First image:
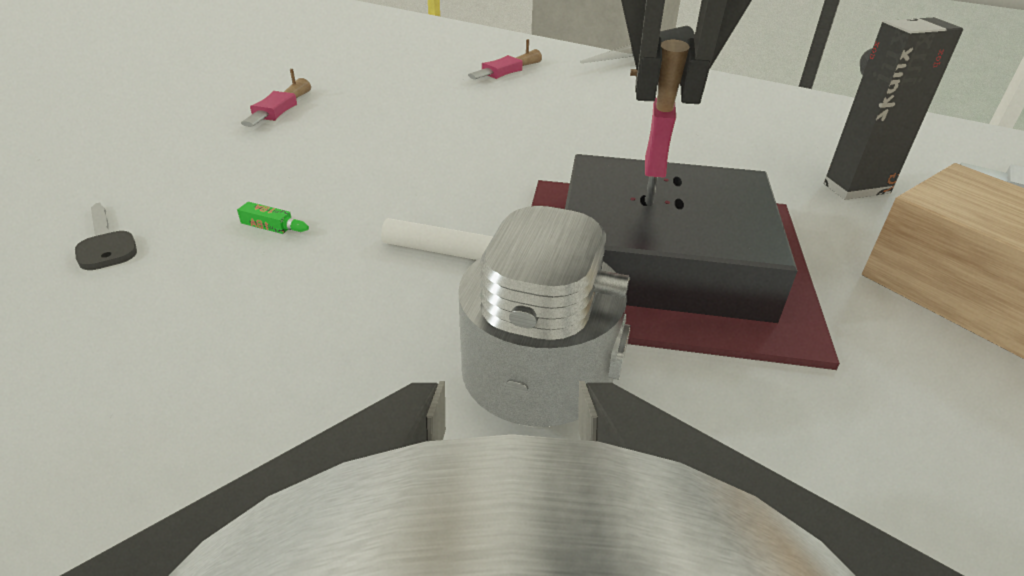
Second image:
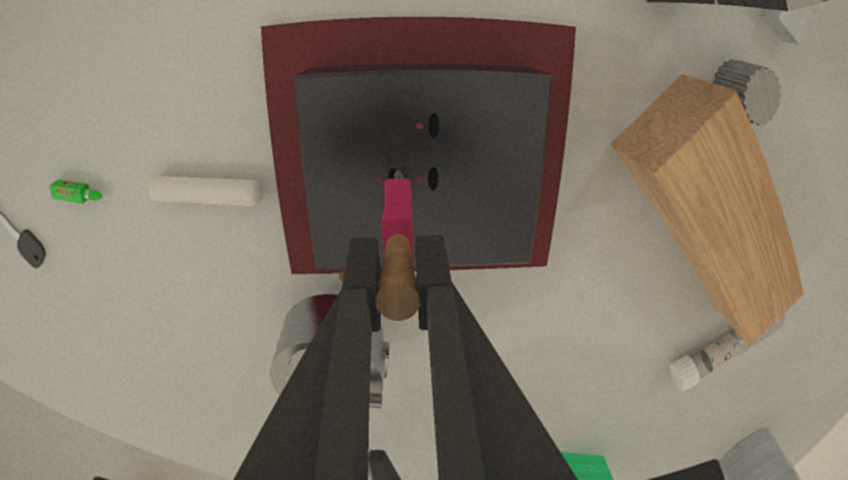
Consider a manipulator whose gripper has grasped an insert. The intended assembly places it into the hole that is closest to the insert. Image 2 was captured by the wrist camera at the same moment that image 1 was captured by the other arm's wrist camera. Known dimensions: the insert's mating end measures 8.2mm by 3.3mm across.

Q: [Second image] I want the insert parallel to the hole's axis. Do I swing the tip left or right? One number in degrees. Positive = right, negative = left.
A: -1

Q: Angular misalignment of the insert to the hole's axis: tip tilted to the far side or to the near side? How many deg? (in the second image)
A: Near side, 4°

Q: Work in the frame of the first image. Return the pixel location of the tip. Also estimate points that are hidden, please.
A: (649, 200)

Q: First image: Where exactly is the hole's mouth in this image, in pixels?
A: (644, 200)

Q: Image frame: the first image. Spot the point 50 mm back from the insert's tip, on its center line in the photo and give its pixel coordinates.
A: (669, 79)

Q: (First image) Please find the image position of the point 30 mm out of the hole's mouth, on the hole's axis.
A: (656, 130)

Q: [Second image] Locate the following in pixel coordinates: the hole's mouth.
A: (393, 179)

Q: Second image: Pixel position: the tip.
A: (398, 181)

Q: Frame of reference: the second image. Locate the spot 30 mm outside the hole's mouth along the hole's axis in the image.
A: (392, 218)

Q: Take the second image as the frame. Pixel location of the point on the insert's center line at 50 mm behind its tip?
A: (397, 269)

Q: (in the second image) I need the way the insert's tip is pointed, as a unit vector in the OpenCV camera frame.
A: [-0.05, -0.54, 0.84]

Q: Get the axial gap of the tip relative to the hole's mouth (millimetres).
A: 0.4 mm

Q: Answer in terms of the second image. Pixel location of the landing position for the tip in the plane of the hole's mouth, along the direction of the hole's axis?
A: (398, 180)

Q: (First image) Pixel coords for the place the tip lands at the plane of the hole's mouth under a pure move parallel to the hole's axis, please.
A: (649, 201)

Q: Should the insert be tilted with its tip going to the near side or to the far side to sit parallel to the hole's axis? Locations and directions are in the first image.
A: Near side

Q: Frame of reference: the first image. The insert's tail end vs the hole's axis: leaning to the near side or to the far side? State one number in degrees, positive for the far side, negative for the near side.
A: -4

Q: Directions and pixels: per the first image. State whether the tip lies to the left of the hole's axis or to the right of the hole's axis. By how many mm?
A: Right, 1.9 mm

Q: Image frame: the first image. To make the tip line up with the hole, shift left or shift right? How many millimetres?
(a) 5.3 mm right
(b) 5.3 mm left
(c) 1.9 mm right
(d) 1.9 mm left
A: d
